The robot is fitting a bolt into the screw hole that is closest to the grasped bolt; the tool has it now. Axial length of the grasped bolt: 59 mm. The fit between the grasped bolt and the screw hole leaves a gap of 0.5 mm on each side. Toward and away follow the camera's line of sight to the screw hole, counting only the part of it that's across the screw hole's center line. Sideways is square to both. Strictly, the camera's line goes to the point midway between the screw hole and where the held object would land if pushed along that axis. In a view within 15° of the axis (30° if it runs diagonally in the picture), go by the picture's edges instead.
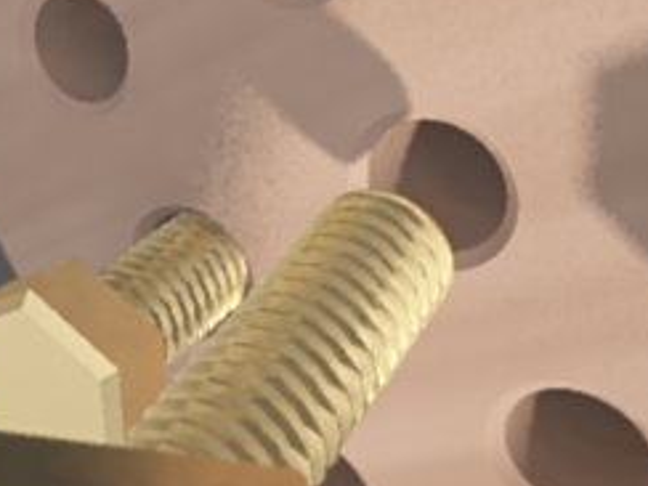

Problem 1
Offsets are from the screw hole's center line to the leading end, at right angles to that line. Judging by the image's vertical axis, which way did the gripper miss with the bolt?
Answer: Down
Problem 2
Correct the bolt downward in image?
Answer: No
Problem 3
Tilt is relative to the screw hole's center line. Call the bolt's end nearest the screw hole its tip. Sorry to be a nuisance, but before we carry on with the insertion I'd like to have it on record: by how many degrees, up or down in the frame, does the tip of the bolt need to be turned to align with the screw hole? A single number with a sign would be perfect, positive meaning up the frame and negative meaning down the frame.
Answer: -5°
